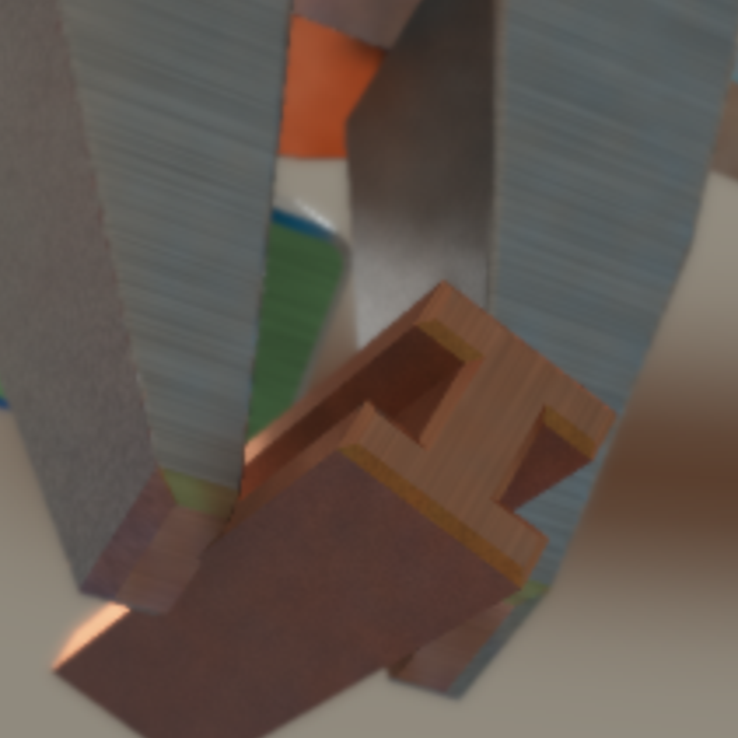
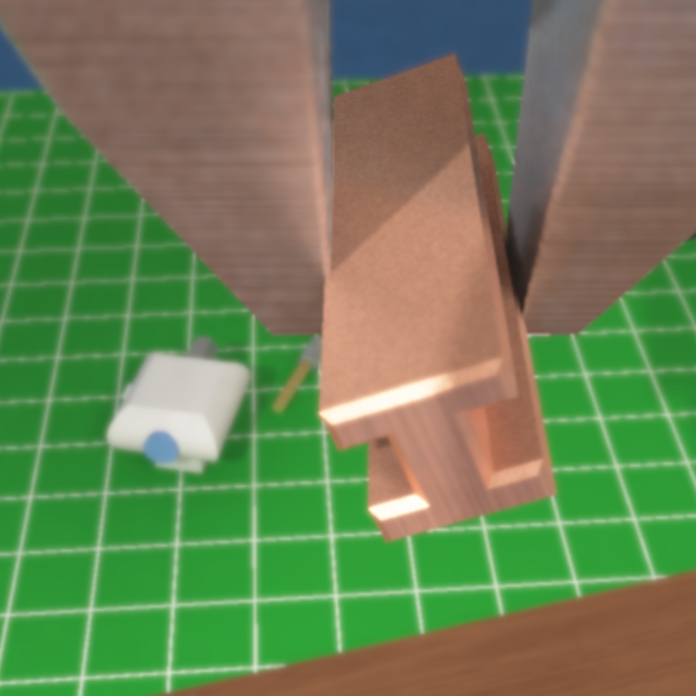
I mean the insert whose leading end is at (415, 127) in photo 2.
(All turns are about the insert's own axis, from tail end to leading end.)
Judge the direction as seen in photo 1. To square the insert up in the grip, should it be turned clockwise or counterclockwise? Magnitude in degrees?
21.0 degrees counterclockwise
